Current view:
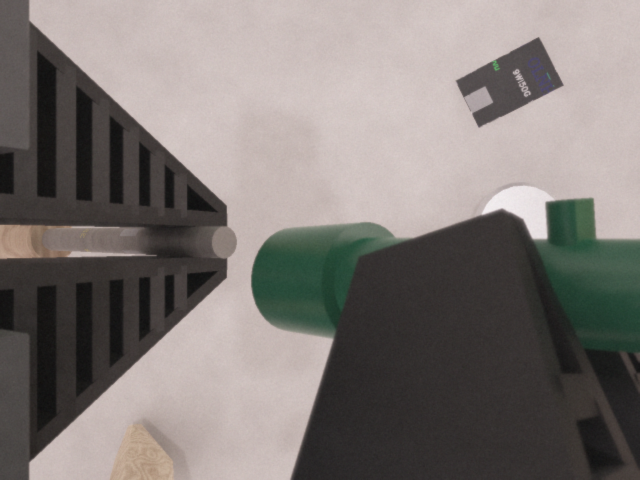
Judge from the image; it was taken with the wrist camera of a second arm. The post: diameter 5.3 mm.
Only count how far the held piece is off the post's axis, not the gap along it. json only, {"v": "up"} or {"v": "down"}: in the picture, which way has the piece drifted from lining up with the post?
{"v": "down"}

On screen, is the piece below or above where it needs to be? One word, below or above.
below

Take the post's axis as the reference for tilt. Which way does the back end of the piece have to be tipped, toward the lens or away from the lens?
Away from the lens

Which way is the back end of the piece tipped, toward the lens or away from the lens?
Toward the lens

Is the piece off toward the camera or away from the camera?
toward the camera

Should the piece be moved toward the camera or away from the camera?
away from the camera

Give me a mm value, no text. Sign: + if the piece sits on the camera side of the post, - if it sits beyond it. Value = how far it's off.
5.9
